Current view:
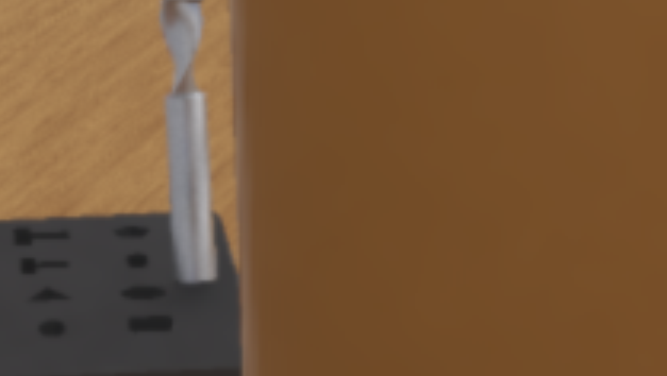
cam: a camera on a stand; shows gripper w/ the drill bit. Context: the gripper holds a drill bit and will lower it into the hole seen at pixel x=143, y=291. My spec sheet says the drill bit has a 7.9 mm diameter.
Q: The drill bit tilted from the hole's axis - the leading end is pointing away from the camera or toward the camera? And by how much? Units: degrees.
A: 11° toward

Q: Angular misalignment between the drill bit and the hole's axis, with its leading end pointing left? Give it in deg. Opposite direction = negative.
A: -1

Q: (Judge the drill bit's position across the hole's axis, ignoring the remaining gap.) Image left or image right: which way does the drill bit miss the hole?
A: Image right

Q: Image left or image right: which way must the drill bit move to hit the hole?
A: Image left
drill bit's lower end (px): (195, 282)
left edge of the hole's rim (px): (121, 291)
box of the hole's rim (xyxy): [121, 283, 166, 298]
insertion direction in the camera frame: [0.03, 0.99, 0.12]
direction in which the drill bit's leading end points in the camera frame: [0.05, 1.00, -0.07]

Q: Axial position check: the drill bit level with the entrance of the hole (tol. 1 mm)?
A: yes
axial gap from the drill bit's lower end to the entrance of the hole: 0.8 mm
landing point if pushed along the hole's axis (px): (195, 286)
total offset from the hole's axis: 9.9 mm
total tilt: 11°
